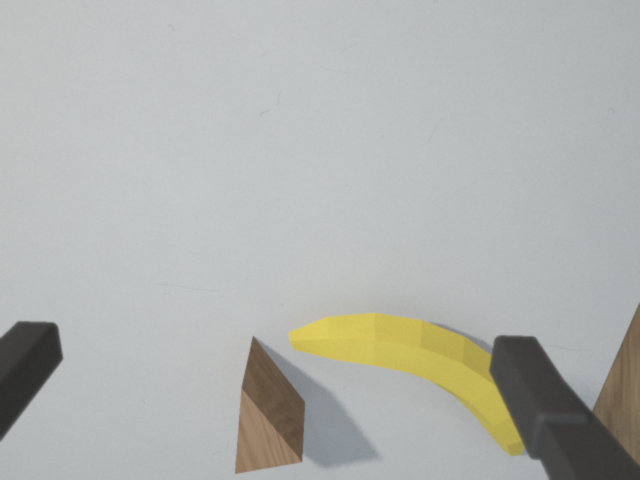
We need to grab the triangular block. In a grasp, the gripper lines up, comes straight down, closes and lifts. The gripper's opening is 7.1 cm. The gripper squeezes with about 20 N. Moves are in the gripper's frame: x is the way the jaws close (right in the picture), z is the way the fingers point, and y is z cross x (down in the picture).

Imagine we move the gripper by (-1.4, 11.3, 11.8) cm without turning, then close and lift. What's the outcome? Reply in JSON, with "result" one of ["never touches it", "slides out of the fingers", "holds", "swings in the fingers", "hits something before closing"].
{"result": "holds"}

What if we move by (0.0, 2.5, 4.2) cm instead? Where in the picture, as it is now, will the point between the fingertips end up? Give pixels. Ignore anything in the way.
(289, 342)
